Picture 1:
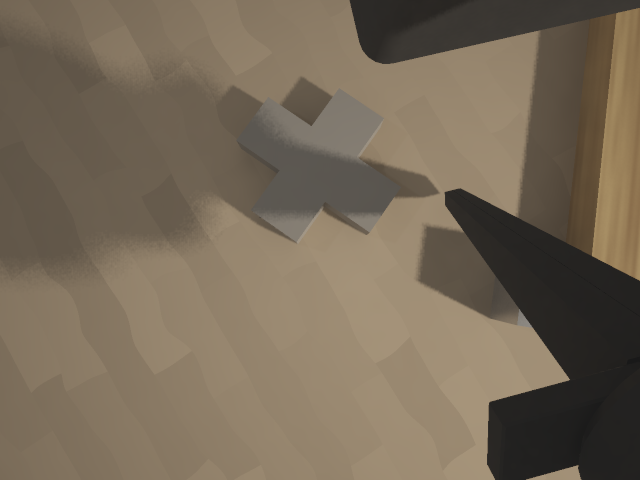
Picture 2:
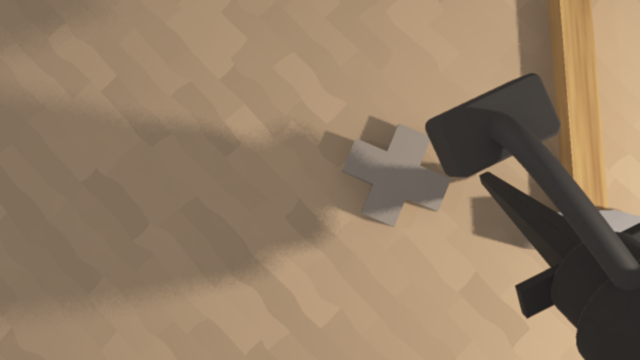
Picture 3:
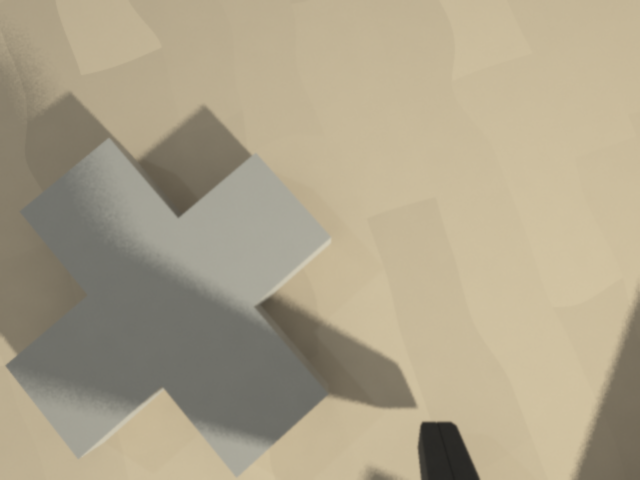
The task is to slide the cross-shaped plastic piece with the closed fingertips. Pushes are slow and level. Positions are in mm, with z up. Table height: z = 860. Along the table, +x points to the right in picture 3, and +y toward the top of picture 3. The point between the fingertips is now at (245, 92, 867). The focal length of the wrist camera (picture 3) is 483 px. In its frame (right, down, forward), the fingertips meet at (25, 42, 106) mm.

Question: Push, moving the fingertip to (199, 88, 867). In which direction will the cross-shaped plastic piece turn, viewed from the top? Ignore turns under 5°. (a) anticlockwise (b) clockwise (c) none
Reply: b
